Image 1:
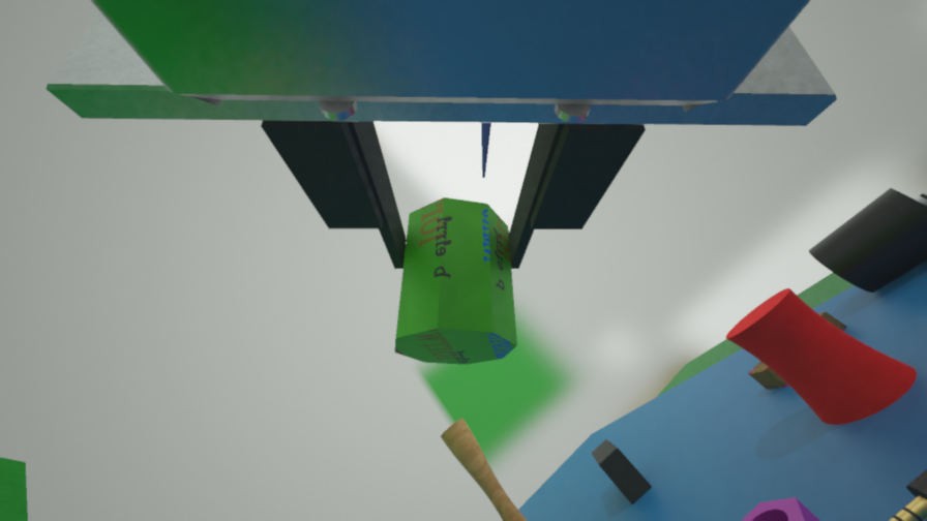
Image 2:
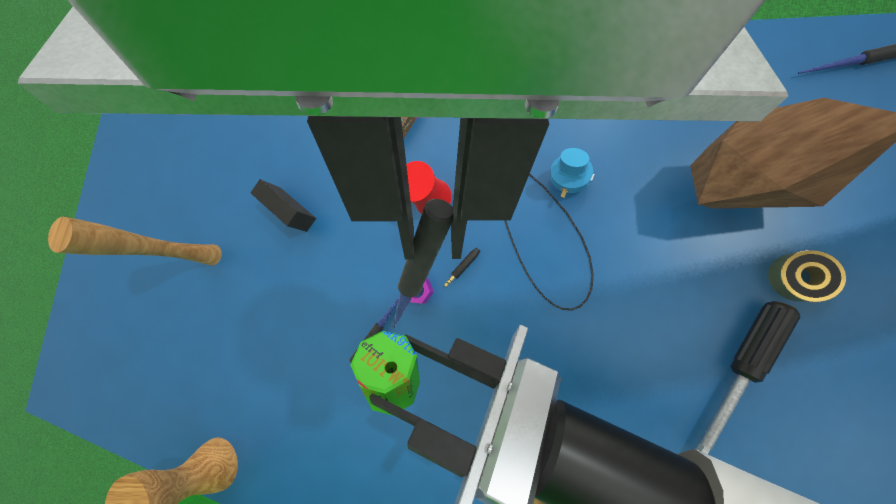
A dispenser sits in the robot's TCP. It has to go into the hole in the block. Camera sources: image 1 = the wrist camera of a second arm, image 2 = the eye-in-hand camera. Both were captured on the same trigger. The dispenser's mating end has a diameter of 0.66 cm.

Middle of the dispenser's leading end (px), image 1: (483, 177)
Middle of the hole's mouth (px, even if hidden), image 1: (449, 217)
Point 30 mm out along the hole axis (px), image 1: (451, 157)
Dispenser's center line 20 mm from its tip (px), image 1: (485, 133)
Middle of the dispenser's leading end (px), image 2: (393, 327)
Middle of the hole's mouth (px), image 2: (390, 367)
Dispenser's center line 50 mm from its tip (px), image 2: (412, 278)
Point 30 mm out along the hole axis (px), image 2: (384, 343)
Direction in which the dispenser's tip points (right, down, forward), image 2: [-0.30, 0.56, 0.77]
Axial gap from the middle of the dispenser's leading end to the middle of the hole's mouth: 22.7 mm
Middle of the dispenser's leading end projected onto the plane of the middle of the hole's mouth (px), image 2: (397, 345)
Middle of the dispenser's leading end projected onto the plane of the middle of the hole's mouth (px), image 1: (485, 223)
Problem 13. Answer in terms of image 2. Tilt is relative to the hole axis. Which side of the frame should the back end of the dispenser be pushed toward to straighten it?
Left
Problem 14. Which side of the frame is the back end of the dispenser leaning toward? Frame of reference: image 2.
Right
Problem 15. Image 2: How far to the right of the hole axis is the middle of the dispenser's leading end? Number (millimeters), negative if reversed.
+6.4
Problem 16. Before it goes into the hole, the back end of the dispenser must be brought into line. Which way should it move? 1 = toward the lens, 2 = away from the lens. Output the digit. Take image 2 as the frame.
2
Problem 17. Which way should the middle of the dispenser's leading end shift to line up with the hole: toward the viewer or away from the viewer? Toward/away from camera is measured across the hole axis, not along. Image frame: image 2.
Toward
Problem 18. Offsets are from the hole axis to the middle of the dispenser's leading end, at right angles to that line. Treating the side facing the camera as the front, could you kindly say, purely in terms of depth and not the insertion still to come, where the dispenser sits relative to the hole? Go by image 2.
Behind it
